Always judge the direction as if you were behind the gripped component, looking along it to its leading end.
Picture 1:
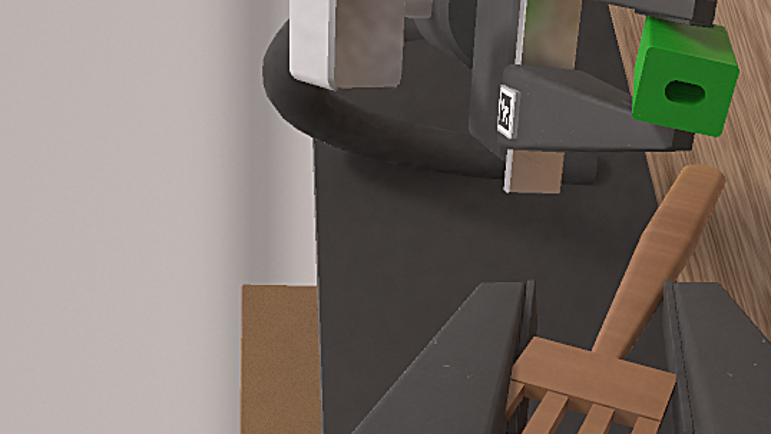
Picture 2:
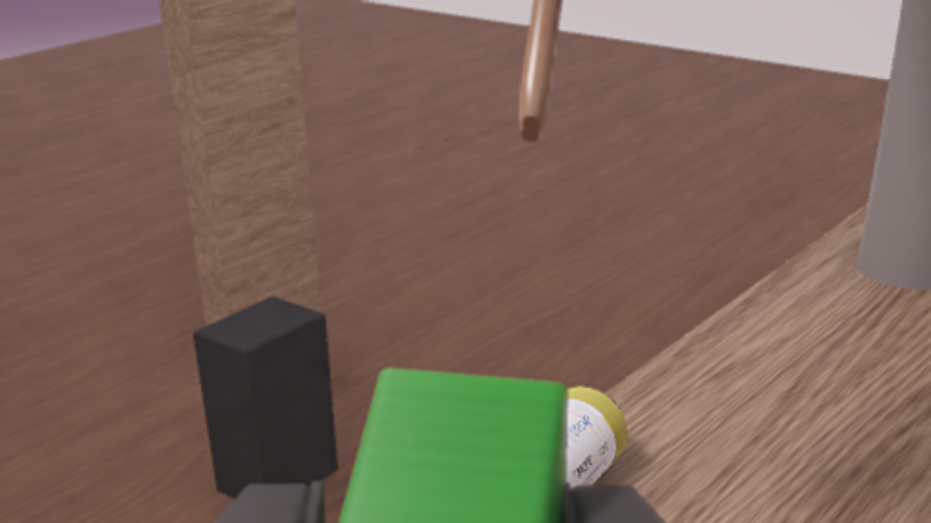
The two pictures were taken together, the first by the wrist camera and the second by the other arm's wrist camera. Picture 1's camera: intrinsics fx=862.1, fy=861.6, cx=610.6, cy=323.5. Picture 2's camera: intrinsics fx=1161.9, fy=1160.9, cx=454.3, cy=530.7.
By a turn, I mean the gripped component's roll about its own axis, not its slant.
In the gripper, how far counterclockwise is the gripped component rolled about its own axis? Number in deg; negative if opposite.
-8

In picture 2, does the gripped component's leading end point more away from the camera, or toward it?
Toward
